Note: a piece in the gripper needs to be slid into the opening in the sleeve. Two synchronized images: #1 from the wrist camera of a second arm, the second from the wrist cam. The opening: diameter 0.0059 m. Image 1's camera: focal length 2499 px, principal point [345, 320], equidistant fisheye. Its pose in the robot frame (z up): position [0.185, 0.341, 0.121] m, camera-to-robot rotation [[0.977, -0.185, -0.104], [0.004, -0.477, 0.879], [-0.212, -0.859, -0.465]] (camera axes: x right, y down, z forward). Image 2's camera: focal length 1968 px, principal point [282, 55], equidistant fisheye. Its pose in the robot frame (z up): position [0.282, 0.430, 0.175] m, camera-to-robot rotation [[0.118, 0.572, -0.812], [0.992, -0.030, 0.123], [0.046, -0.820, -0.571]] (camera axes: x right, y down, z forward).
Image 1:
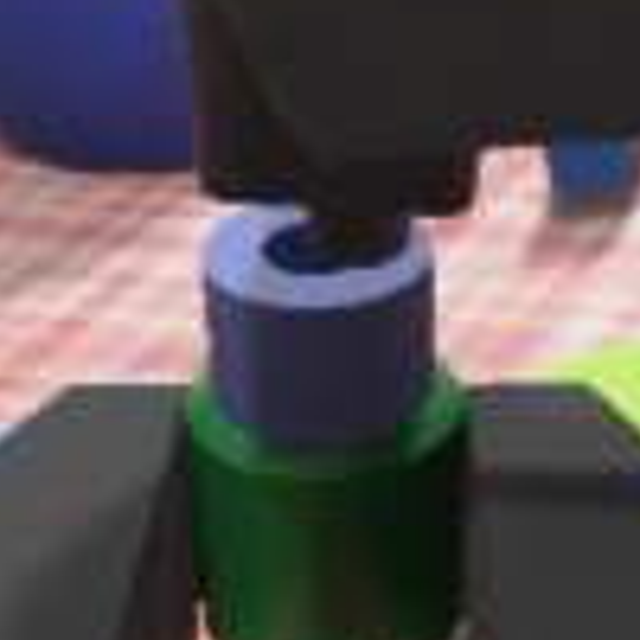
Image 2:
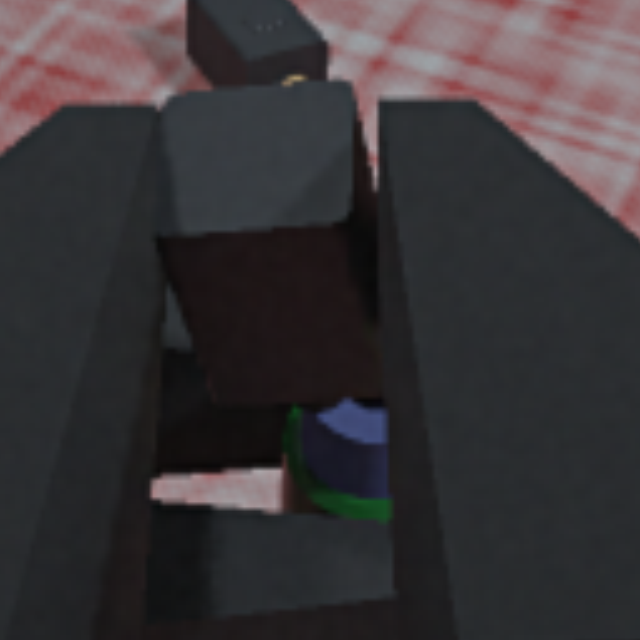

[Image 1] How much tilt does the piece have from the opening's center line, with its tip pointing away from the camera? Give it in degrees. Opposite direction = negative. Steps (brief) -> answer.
Tip at [361, 237]
10 mm back along its center line: [352, 75]
If it were straight, that would be at [354, 53]
The difference has a component of 18.0 px towards the camera
At about 8.92 px/mm, that's 18.0 / 8.92 = 2.0 mm
Its back end leans asin(2.0 / 10) = 12° that way, so its tip points away from the camera
Answer: 12

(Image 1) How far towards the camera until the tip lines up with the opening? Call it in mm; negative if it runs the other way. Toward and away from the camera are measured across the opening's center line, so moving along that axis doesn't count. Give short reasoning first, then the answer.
Image 1: tip at [361, 237], opening at [316, 247]
Image 2: tip at [320, 386], opening at [379, 381]
Let g be the gap along the axis, d the offset away from image 1's camera, and s the offset to the right in image 1
s ≈ 2.3 mm
In image 1 it looks 0.4 mm out along the axis: 0.87 g + 0.49 d = 0.4
In image 2 it looks -4.5 mm across the axis (right is positive): 0.97 d + 0.25 s = -4.5
Solving: g = 3.4 mm, d = -5.2 mm
Answer: -5.2
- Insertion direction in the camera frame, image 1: [0.03, 0.86, 0.51]
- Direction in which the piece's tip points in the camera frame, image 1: [0.05, 0.74, 0.67]
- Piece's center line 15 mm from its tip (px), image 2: [286, 271]
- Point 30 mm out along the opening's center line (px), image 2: [406, 131]
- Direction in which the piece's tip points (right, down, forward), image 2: [0.18, 0.68, 0.71]
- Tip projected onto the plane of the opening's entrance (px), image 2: [318, 411]
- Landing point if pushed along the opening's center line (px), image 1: [363, 297]
